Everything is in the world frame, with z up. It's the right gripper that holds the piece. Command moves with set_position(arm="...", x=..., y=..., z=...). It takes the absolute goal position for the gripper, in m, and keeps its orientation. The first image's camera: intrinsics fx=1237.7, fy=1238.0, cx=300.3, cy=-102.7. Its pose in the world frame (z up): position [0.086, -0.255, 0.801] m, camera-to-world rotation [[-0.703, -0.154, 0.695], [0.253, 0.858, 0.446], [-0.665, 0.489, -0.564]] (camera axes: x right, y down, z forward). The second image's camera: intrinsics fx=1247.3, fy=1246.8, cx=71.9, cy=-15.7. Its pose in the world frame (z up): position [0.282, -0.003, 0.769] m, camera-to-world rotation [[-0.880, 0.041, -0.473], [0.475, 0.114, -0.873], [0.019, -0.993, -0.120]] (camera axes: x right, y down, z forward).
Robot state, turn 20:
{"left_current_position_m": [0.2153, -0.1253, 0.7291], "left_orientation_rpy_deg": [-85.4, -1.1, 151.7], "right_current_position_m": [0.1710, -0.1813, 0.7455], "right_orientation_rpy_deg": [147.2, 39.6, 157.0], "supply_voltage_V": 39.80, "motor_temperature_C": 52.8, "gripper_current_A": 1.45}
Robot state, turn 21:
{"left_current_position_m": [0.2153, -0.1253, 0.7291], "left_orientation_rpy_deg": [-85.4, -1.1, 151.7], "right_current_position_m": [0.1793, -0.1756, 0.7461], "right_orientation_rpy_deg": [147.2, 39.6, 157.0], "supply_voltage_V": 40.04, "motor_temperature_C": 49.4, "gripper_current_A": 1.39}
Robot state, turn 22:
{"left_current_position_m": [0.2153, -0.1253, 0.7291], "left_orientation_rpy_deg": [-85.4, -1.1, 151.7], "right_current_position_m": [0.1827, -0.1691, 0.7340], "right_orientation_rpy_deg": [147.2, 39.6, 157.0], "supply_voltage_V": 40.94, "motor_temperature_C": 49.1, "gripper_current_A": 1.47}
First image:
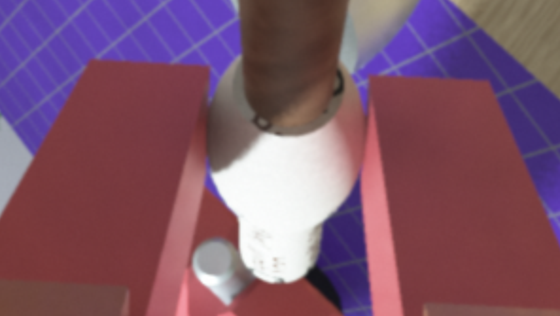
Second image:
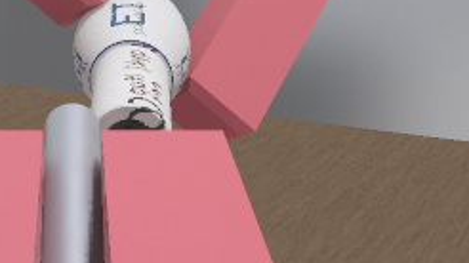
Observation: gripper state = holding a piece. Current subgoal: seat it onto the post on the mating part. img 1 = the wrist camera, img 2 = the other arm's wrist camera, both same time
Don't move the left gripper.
set_position(arm="left", x=0.2153, y=-0.1253, z=0.7291)

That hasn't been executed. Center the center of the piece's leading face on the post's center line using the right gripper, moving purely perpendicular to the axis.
set_position(arm="right", x=0.1906, y=-0.1703, z=0.7409)
